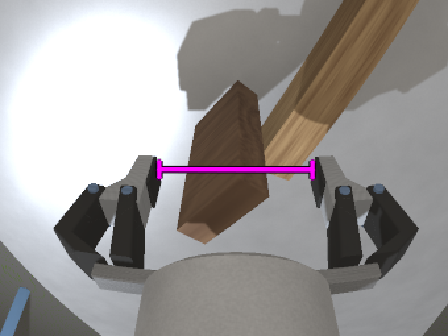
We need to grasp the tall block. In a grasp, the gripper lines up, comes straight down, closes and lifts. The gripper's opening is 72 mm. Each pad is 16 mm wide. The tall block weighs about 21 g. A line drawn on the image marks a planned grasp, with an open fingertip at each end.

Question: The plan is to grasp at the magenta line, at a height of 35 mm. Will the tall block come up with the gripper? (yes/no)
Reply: yes
